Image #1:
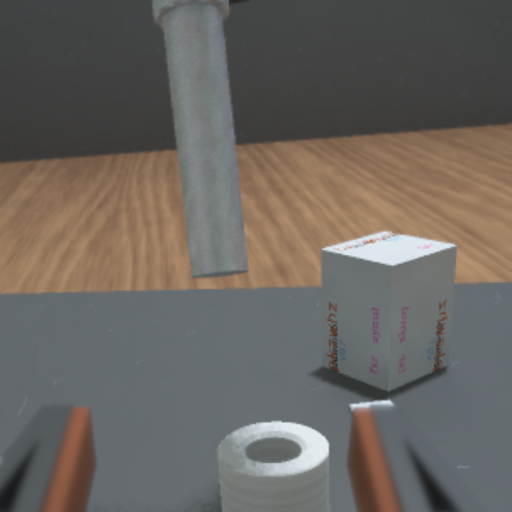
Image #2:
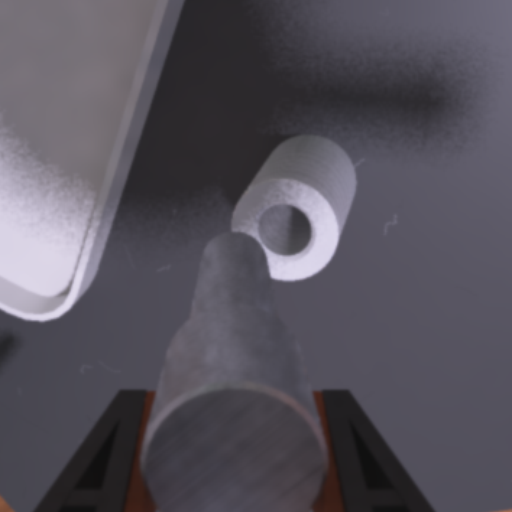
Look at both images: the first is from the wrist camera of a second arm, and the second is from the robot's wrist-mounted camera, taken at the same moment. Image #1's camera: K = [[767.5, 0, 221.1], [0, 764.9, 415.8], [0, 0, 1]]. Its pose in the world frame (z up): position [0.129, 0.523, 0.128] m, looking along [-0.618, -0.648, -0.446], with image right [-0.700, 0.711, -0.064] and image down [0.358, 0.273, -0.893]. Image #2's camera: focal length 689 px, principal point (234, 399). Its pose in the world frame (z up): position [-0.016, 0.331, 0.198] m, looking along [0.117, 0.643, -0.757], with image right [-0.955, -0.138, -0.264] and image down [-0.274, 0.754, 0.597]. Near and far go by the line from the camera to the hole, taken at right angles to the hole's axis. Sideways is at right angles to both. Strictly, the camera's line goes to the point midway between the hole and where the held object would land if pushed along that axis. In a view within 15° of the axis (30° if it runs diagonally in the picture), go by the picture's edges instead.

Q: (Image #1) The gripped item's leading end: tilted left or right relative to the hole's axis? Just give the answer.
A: Right
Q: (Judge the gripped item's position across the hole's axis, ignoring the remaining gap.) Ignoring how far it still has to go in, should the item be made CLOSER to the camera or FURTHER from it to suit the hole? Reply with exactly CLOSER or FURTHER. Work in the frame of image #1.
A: CLOSER
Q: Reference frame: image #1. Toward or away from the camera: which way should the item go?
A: Toward the camera
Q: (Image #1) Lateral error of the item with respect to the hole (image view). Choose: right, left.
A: Left
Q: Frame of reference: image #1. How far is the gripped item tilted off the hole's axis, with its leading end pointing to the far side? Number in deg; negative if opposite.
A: -21
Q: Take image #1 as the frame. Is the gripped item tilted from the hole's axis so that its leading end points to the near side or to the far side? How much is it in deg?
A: 21° to the near side
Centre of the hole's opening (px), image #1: (272, 446)
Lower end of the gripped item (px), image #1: (220, 274)
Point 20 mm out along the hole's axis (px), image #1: (270, 372)
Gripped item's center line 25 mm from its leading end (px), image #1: (208, 164)
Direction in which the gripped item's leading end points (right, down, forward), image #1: [0.11, 0.99, 0.10]
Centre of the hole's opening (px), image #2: (283, 232)
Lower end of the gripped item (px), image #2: (234, 264)
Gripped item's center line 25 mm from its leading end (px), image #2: (234, 298)
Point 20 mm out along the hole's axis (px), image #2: (265, 267)
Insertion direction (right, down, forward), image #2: [0.26, -0.60, 0.76]
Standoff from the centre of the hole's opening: 43.0 mm
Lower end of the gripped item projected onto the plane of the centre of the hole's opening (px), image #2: (280, 186)
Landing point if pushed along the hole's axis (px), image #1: (230, 437)
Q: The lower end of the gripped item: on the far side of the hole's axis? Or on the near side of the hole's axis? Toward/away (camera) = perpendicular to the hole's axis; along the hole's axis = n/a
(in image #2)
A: Near side
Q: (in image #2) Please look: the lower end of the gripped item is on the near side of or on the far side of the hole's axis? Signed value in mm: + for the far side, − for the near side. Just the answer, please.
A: -10.3
